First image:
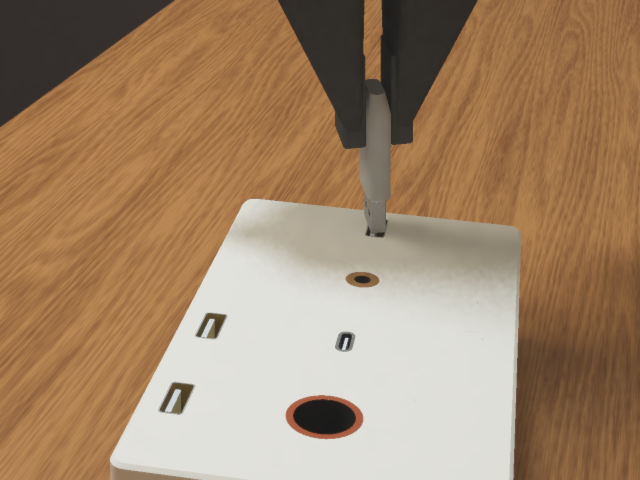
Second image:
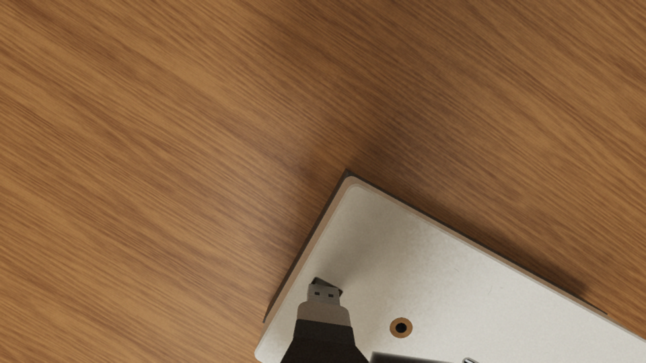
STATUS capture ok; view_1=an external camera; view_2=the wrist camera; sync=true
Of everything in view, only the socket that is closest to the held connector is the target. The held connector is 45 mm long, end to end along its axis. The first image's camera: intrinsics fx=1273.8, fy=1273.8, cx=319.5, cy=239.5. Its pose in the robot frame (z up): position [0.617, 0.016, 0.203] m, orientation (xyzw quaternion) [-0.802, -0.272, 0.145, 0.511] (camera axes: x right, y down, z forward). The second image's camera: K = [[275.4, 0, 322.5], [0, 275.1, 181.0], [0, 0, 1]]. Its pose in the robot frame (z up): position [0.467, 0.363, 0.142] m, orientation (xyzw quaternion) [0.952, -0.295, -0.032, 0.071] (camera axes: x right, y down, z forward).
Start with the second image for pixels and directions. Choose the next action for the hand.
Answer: Swing the held connector's rear end 2 degrees left and 5 degrees closer to the camera, pivoting on its leading end. Twist it 18 degrees clockwise, as seen from its rear end. Shift the held connector 1.5 mm right. Then guide it straight in.
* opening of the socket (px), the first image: (376, 227)
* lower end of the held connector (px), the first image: (374, 223)
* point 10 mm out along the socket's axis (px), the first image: (379, 197)
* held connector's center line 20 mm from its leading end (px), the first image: (374, 164)
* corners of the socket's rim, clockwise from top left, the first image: (370, 218), (387, 220), (383, 237), (365, 235)
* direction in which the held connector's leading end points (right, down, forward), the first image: [0.02, 0.87, 0.50]
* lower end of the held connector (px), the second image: (322, 290)
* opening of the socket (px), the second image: (326, 289)
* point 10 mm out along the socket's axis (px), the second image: (326, 304)
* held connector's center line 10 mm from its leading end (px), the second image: (323, 307)
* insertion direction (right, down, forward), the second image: [0.02, -0.15, 0.99]
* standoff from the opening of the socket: 0.6 mm
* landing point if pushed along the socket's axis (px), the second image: (322, 289)
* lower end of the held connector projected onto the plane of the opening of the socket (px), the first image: (374, 225)
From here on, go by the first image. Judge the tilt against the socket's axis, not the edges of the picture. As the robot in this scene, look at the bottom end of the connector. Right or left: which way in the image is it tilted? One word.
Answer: right
